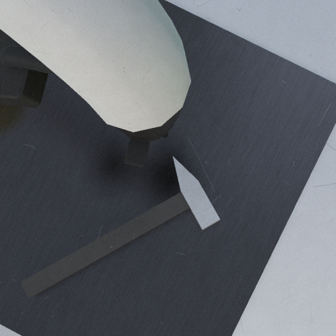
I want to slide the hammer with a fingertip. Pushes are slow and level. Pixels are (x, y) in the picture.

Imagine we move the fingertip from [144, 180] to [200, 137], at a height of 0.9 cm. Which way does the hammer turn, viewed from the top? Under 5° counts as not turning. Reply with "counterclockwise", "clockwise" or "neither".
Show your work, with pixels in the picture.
In the picture, it goes mostly right.
The center of mass is at [184, 203].
The push's line passes above the center of mass.
Pushing right, above the center of mass, turns it clockwise.
Answer: clockwise
